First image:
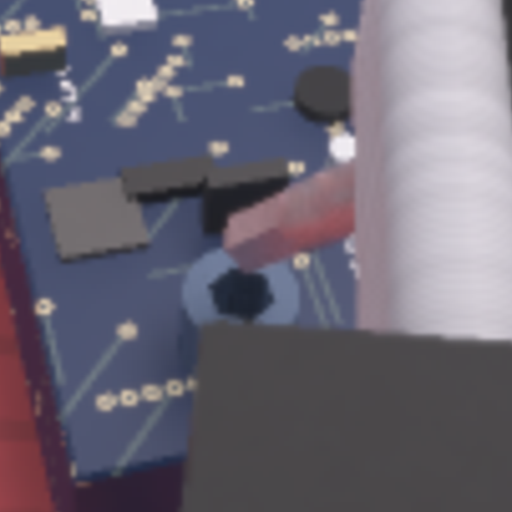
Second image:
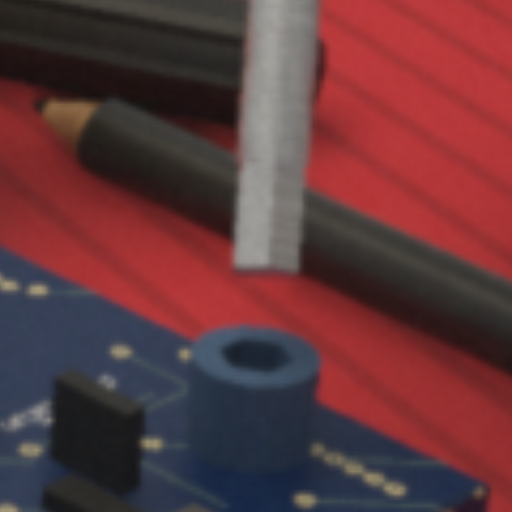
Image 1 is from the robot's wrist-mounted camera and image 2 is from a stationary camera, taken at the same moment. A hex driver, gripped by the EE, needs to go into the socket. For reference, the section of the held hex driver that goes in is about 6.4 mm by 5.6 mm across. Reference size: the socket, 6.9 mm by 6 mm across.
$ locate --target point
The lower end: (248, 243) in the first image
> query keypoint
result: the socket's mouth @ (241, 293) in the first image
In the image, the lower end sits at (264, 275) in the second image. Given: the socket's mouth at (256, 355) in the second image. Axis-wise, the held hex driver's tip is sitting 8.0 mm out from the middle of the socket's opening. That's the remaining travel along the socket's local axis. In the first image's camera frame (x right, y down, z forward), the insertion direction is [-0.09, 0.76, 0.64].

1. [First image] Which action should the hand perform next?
Tilt the hex driver's top 30.0° left and 18.1° away from the camera, pivoting on its lower end. Turn it 17.3° counterclockwise, as seen from its top. Then slide it straight in.
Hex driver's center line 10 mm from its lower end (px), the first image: (306, 217)
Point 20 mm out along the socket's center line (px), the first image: (258, 162)
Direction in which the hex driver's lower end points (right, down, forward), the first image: [-0.54, 0.39, 0.74]
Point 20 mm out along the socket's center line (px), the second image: (275, 153)
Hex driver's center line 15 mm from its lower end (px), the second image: (277, 110)
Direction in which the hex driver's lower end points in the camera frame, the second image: [-0.09, 0.98, -0.17]
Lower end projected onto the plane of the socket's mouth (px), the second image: (256, 355)
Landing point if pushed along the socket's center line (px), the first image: (241, 294)
